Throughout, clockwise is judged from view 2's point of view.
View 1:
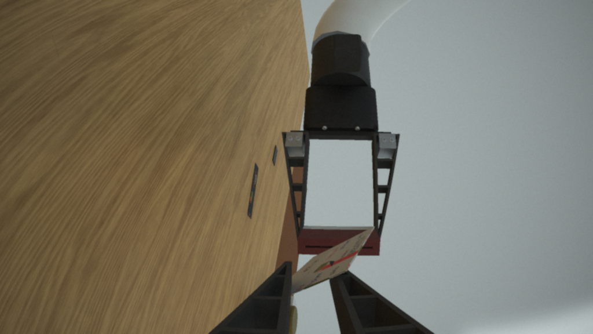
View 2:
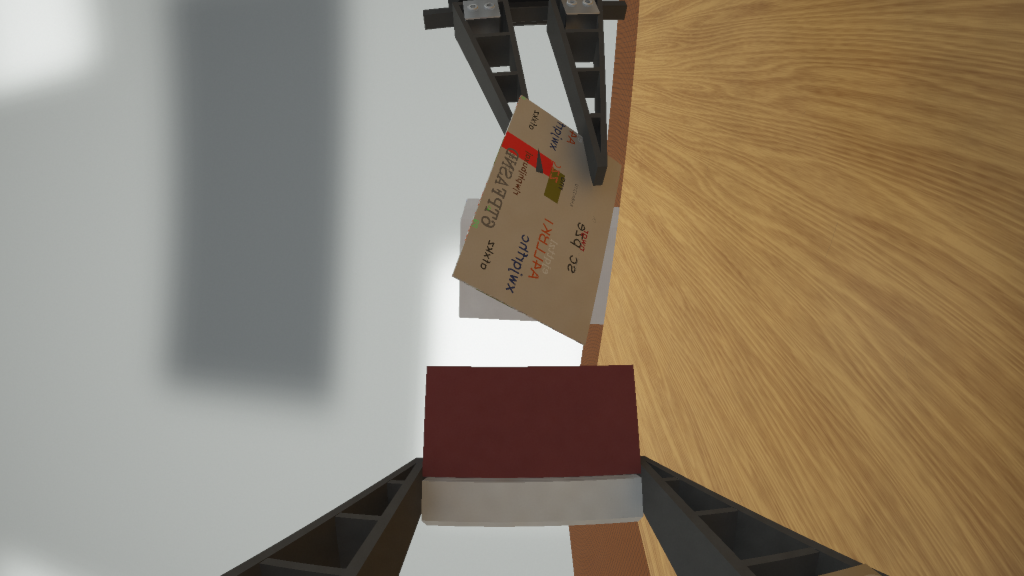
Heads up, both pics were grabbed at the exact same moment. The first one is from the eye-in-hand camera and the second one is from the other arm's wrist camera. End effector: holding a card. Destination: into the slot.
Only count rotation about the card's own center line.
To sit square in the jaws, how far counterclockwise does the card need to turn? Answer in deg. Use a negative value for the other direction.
31.9
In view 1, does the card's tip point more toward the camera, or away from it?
Away
